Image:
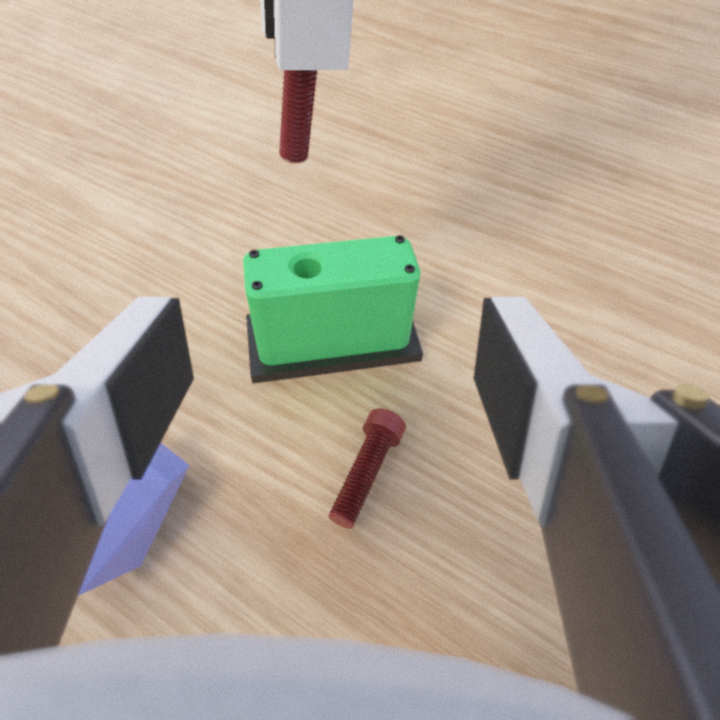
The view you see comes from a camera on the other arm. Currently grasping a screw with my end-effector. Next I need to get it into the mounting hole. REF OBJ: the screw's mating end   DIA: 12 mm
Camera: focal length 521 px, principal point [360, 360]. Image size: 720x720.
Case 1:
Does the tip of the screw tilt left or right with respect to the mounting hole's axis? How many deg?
Left, 8°

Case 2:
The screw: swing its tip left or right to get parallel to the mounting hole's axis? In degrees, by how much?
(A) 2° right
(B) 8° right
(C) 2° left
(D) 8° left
B

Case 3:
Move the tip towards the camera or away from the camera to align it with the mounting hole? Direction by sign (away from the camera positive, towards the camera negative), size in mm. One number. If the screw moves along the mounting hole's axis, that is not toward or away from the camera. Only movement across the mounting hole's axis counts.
-18.3

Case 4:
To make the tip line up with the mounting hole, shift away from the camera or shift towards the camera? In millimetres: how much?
Towards, 18.3 mm

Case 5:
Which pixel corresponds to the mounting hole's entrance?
[307, 265]

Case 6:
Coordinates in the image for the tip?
[293, 155]

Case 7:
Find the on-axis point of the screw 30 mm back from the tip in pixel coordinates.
[299, 80]

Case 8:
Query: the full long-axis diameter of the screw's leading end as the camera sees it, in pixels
29 px

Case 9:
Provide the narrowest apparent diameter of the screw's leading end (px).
17 px

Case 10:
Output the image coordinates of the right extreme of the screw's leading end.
[307, 156]

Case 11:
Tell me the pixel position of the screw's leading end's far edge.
[293, 146]

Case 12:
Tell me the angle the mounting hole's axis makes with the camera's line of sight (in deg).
46°

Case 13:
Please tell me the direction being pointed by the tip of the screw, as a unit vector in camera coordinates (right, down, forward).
[-0.18, 0.57, 0.80]

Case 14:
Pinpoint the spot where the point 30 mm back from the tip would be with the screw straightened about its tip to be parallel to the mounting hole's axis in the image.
[287, 78]

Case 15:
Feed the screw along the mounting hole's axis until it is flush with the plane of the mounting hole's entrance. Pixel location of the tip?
[300, 237]
